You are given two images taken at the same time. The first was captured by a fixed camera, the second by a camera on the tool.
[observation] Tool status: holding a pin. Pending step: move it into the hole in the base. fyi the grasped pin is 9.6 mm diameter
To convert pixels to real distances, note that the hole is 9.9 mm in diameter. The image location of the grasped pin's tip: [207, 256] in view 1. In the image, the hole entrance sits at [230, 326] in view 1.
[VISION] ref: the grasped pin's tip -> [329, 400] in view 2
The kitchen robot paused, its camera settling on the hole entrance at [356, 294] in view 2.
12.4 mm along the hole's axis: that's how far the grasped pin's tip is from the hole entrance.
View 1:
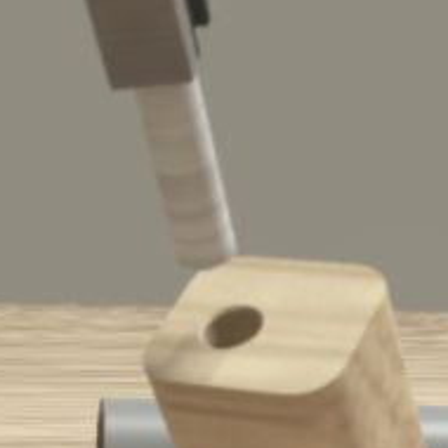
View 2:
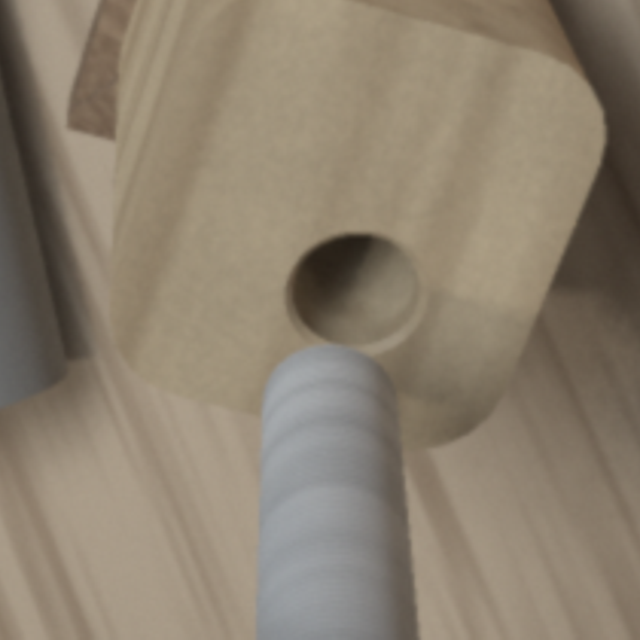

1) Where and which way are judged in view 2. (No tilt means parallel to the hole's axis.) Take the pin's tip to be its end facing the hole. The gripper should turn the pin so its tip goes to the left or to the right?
So the tip goes to the left.
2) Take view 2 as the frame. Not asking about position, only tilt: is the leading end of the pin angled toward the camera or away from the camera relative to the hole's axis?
Away
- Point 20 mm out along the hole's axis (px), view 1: [198, 229]
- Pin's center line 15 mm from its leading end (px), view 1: [188, 175]
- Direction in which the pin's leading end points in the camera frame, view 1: [0.13, 0.81, 0.58]
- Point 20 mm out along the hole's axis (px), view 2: [386, 450]
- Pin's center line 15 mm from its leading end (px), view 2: [333, 524]
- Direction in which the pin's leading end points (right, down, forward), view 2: [0.04, -0.29, 0.96]
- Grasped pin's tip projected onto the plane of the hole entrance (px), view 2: [316, 308]
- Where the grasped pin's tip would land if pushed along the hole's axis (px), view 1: [226, 315]
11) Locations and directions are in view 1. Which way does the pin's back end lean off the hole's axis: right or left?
Right
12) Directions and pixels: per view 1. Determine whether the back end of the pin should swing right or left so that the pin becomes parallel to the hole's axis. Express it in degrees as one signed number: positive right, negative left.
-4.1
